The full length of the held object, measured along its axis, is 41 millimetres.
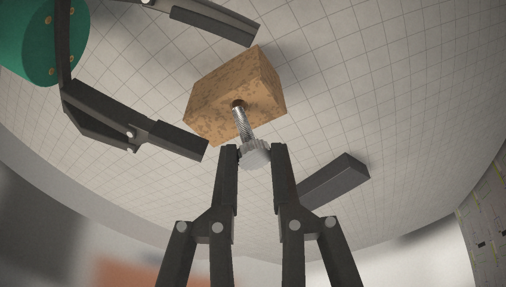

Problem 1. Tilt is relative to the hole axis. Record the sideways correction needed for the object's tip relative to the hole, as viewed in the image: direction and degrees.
Right, 15°
